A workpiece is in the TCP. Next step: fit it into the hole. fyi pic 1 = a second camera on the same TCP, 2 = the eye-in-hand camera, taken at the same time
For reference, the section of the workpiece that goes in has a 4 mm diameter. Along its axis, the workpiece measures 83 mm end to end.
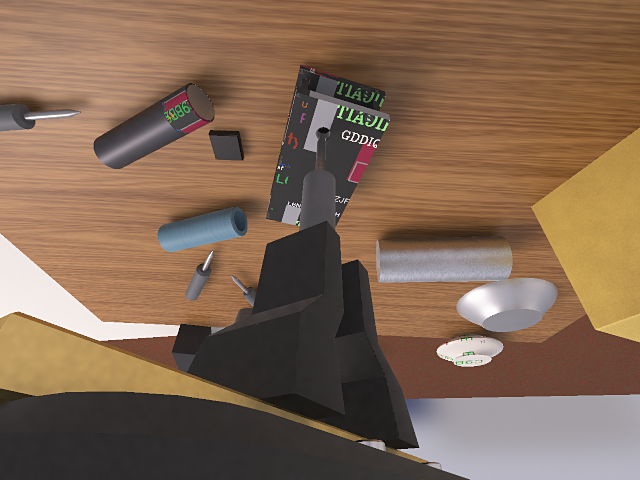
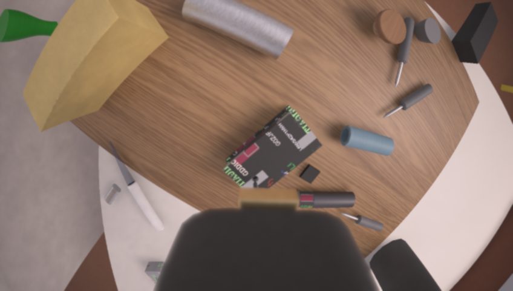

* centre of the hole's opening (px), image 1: [323, 133]
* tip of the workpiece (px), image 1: [322, 134]
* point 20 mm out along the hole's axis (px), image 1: [322, 162]
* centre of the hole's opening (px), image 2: [254, 178]
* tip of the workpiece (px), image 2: [255, 180]
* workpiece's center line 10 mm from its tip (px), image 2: [255, 186]
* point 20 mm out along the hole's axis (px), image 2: [255, 190]
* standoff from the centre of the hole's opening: 1.8 mm
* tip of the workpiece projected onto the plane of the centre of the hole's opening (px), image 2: [255, 179]
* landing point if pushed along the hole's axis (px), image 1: [322, 132]
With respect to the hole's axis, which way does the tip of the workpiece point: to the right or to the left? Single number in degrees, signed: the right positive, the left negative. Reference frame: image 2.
0
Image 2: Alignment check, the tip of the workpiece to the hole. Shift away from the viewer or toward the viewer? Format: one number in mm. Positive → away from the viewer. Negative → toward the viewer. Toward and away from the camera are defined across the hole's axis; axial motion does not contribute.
-0.9
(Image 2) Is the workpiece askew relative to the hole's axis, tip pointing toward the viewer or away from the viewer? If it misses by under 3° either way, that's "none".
none
